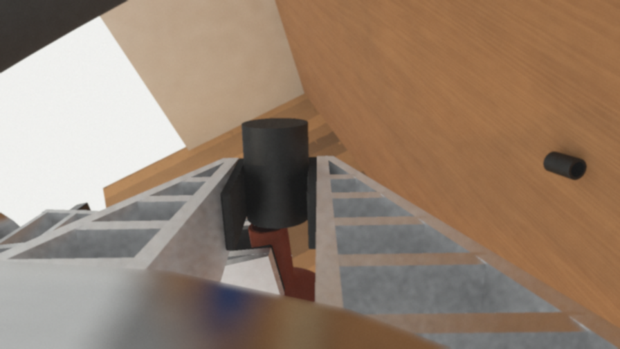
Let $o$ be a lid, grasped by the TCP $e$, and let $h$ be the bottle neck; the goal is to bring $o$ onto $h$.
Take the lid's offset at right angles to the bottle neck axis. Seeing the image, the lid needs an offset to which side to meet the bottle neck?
The left
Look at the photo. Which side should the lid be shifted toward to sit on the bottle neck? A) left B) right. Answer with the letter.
A
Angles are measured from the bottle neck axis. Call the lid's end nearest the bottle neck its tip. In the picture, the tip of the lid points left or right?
left
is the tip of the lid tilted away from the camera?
no
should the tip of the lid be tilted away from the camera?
yes
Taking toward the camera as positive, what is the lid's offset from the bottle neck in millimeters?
3 mm
